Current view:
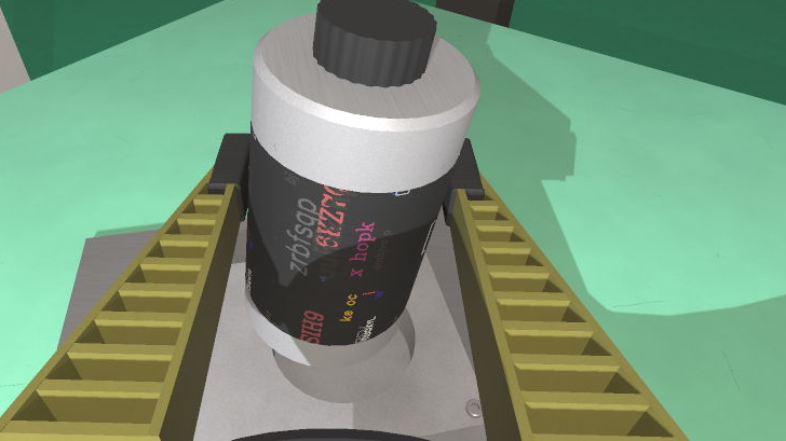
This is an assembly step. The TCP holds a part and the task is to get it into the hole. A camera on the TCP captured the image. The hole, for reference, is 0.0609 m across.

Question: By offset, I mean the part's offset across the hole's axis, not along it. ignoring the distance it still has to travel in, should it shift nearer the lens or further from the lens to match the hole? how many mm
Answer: further from the lens, 5.3 mm
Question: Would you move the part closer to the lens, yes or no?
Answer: No
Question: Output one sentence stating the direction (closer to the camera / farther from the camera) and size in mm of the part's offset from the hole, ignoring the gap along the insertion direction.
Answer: The part is 5.3 mm closer to the camera.
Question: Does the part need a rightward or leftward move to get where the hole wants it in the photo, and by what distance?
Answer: Rightward, 7.5 mm
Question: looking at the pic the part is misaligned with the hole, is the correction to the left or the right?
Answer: to the right
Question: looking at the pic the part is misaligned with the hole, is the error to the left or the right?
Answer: to the left
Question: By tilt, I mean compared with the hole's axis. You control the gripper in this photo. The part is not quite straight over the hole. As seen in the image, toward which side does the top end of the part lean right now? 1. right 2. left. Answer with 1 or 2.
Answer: 1
